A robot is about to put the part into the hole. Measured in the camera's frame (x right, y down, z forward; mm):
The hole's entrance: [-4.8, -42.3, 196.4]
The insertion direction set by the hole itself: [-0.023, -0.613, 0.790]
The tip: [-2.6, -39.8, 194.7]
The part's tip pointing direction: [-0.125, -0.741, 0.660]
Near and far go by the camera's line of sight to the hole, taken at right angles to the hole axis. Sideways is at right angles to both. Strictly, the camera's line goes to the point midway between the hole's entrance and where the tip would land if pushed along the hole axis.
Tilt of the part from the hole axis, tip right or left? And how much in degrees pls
Left, 6 deg

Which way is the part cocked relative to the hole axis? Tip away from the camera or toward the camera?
Toward

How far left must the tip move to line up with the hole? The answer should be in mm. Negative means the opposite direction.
+2.2

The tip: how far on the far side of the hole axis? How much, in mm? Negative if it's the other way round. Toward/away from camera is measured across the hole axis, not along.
+1.0
